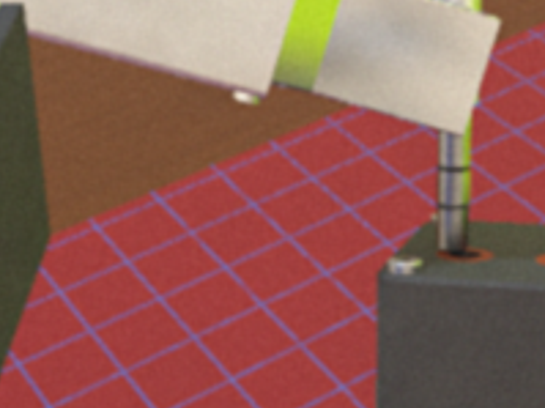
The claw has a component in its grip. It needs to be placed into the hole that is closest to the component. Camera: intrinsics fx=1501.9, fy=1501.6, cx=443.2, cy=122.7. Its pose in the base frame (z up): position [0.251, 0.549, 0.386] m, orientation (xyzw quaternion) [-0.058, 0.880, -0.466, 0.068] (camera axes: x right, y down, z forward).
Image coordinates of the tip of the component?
[452, 251]

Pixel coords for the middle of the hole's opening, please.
[464, 254]

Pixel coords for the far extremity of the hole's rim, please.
[464, 250]

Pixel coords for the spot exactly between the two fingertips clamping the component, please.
[471, 69]

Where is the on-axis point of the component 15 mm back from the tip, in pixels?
[453, 176]

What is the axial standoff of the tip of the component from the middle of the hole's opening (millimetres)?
0.2

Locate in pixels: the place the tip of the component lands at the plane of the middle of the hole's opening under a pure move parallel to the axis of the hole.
[452, 252]

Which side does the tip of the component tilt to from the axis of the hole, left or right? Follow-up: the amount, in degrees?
0°

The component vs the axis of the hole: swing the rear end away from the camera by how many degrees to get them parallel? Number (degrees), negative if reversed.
0

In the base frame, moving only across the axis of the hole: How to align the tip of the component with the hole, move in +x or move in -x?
-x

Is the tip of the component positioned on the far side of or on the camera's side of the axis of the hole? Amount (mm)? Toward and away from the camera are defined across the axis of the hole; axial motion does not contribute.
Unclear from this view: probably between 1.0 mm to the camera's side and 10.0 mm to the far side. A closer look or another angle would help.

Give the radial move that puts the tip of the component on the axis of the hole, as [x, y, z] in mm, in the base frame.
[-2.8, 1.5, 0.7]
